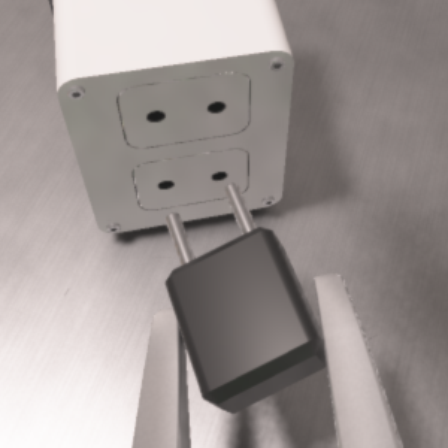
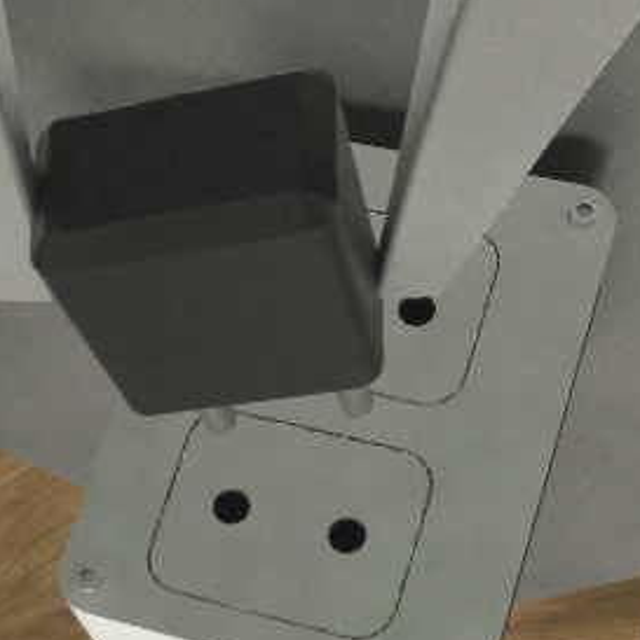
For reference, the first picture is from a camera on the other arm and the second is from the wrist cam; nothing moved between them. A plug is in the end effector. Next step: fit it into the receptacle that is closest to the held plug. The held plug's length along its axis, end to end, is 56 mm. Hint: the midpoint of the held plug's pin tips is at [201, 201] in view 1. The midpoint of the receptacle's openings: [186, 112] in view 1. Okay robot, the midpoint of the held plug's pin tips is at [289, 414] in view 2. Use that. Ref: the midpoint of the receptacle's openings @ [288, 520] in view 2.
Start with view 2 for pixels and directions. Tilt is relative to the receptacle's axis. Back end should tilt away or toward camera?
toward
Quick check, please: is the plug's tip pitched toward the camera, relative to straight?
Yes
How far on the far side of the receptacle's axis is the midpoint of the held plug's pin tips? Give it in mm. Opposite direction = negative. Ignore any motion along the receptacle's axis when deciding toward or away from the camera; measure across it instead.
4.0
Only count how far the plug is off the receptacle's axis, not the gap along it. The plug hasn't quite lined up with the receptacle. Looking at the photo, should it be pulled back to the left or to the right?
It should be pulled back to the left.
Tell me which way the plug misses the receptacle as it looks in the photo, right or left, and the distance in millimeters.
Right, 1.8 millimeters
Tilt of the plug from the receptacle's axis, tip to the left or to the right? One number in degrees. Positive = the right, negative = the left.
9.2
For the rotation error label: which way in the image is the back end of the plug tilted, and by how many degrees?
Left, 9.2°
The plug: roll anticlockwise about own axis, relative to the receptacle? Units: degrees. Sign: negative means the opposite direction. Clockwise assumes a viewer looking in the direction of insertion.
17.1
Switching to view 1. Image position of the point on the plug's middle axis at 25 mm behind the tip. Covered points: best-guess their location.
[230, 276]
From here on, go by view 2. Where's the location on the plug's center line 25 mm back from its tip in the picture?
[245, 317]
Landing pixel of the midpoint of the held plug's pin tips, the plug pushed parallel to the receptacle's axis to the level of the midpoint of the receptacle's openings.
[297, 496]
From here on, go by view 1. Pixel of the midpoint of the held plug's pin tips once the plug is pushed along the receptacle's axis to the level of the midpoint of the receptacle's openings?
[186, 120]
